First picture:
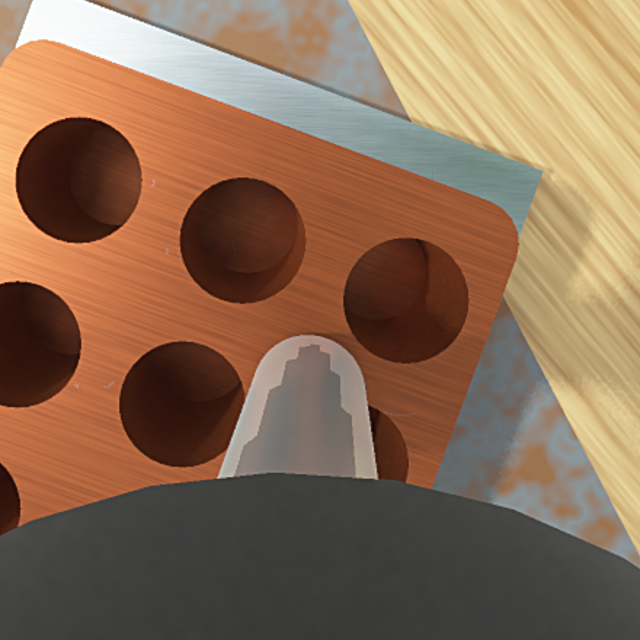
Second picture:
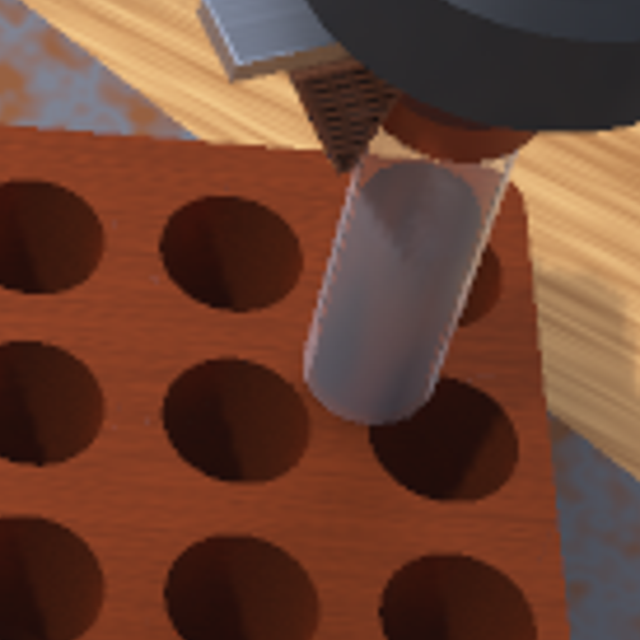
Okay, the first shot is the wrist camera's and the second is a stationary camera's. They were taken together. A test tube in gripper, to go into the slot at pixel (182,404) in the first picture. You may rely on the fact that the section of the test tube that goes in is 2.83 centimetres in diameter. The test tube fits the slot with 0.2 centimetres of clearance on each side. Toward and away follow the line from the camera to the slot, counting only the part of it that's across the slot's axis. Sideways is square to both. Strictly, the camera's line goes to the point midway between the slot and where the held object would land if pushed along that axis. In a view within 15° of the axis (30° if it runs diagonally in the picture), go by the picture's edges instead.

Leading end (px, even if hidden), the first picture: (308, 389)
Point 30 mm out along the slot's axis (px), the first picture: (165, 452)
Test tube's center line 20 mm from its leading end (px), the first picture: (305, 418)
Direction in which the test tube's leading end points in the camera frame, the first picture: [0.08, 0.00, 1.00]
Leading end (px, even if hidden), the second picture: (368, 371)
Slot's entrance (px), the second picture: (236, 420)
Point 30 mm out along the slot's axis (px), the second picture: (266, 345)
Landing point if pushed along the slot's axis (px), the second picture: (366, 374)
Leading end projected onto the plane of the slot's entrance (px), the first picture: (308, 388)
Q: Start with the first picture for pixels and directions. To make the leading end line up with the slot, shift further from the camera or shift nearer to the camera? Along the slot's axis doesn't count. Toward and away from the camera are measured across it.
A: Further
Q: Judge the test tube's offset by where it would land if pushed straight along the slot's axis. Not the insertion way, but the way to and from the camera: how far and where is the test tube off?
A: 6.8 mm too close to the camera
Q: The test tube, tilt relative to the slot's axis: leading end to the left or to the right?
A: Right
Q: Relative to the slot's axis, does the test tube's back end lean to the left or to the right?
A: Left
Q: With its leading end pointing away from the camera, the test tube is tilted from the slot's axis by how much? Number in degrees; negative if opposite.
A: -0.5
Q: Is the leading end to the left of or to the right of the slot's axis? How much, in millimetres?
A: 31.6 mm right
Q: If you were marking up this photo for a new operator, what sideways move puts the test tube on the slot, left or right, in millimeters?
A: Left, 31.6 mm
